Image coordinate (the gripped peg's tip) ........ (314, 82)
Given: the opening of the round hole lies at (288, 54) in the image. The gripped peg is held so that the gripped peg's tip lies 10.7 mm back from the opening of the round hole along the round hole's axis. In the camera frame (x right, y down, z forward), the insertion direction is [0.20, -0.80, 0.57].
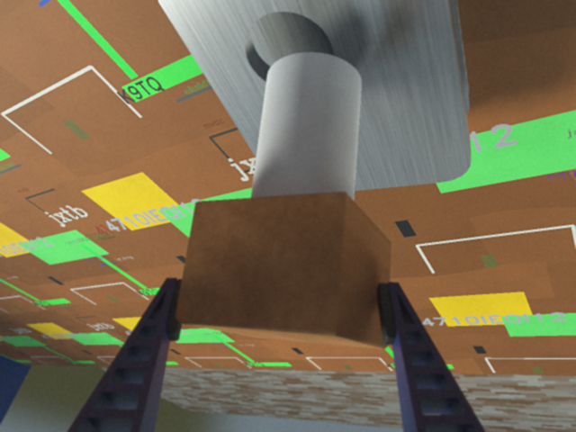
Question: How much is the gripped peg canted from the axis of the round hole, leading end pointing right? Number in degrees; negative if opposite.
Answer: -9
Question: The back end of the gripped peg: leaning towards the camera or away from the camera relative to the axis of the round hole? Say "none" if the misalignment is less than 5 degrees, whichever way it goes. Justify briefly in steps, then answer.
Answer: If it were straight, the gripped peg would be seen about 39° from end-on
It's seen about 56° from end-on
Its back end leans 56 - 39 = 17° away from the camera, so its leading end points towards the camera
=> Away
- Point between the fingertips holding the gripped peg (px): (282, 284)
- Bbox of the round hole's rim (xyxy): [245, 11, 333, 90]
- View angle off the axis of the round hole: 37 degrees
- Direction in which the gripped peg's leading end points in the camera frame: [0.10, -0.95, 0.30]
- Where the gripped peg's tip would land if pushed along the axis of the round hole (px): (320, 59)
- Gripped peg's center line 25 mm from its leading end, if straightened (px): (296, 146)
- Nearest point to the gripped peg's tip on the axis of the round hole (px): (281, 77)
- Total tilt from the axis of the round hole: 19 degrees
